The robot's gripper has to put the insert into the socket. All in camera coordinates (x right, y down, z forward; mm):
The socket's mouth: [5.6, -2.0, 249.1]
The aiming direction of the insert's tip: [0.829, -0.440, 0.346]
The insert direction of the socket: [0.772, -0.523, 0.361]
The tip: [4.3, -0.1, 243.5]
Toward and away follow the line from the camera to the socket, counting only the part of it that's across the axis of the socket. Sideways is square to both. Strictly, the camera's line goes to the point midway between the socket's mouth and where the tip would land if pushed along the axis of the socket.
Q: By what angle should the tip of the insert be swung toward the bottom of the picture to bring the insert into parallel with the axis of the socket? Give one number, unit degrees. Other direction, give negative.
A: -5.7
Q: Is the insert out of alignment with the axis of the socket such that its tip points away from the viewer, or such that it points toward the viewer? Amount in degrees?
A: Toward, 0.8 deg
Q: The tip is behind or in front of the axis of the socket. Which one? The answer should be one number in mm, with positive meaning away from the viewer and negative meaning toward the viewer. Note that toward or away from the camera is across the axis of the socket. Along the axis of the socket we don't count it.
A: -4.5
